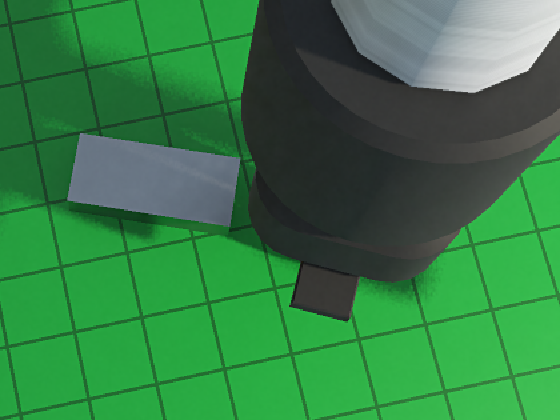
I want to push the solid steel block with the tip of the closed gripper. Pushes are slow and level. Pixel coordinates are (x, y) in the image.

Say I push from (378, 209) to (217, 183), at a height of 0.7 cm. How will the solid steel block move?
It slides along with almost no turn.
